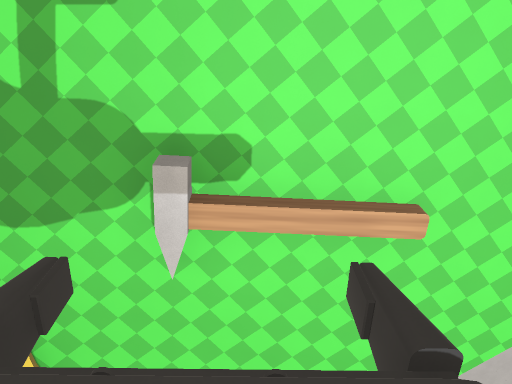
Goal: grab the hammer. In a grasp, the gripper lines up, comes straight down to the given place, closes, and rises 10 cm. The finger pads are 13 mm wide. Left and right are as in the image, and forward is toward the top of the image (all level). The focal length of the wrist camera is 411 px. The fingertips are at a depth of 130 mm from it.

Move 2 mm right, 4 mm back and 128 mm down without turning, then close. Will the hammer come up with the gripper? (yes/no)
no

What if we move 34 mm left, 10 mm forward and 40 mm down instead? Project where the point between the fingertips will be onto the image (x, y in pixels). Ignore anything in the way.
(131, 197)

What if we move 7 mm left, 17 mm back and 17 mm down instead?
(198, 289)

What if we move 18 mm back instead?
(213, 321)

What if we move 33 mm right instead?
(316, 275)
